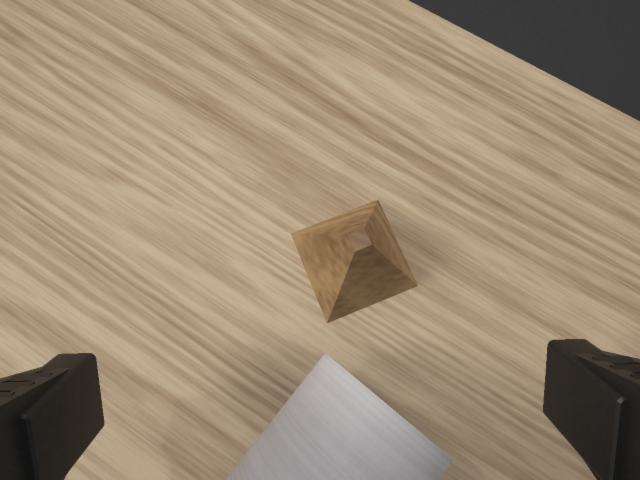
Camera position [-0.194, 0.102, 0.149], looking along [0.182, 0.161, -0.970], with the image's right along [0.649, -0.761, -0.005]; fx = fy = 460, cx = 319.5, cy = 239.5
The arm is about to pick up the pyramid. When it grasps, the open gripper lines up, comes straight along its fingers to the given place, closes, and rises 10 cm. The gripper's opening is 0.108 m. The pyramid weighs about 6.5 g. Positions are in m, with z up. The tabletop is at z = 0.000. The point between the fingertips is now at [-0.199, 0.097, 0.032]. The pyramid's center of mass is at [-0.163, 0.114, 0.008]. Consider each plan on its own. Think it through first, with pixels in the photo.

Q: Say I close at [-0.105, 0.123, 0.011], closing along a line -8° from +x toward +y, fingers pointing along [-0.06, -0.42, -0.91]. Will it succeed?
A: Open fingertips: [326, 209] and [552, 14]
Their height above the table: 0.011 m
Way in: a finger hits the pyramid at [325, 234].
Answer: No.

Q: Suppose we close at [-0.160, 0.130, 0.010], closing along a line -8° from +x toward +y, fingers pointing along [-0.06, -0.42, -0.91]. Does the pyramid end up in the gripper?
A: Open fingertips: [189, 327] and [443, 108]
Their height above the table: 0.010 m
Way in: clear.
The fingers overlap it by 0.002 m from their tips.
They meet a corner or a slope.
That's too steep for friction to hold.
Answer: No.
